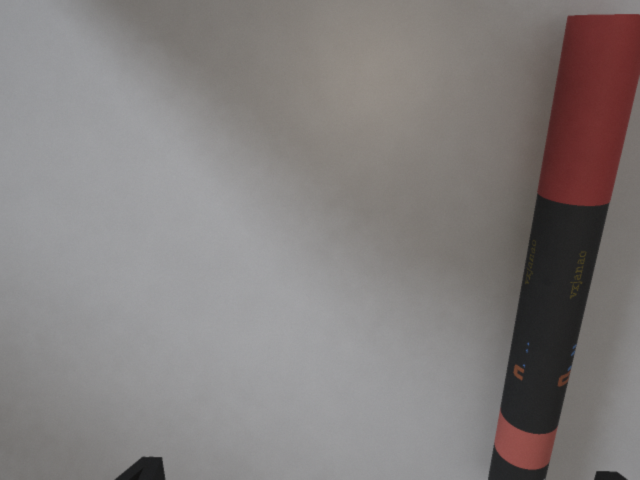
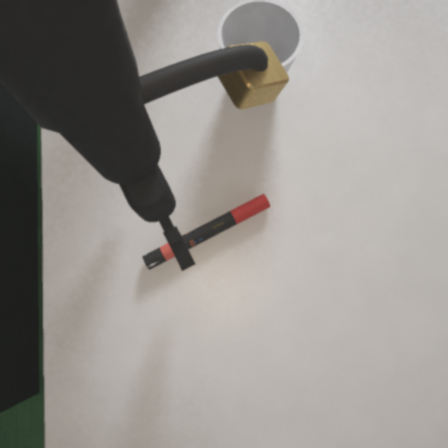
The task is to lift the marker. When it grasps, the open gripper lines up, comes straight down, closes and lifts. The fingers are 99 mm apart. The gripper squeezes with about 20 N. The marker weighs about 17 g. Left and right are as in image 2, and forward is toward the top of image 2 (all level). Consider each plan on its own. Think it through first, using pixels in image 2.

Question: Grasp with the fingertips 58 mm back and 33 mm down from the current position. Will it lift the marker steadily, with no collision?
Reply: Open fingertips: (139, 218) and (181, 304)
Their height above the table: 7 mm
Way in: clear.
The fingers overlap it by 9 mm from their tips.
Width at the pads: 15 mm
Once gripped, the pads press on it head-on.
Weight: about 17 g
Center of mass: (207, 230), 57 mm horizontally from the middle of where it's gripped
The pads can hold that.
Answer: Yes

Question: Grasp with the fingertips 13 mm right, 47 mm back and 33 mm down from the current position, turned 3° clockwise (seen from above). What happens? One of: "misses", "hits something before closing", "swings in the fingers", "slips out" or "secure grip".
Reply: Open fingertips: (154, 207) and (191, 294)
Their height above the table: 8 mm
Way in: clear.
The fingers overlap it by 9 mm from their tips.
Width at the pads: 16 mm
Once gripped, the pads press on it head-on.
Weight: about 17 g
Center of mass: (207, 230), 41 mm horizontally from the middle of where it's gripped
The pads can hold that.
Answer: secure grip

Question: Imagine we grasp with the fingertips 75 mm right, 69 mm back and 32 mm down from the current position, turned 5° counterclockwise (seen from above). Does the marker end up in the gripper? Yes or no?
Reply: Open fingertips: (206, 230) and (261, 313)
Their height above the table: 8 mm
Way in: a finger hits the marker at (202, 231).
Answer: No
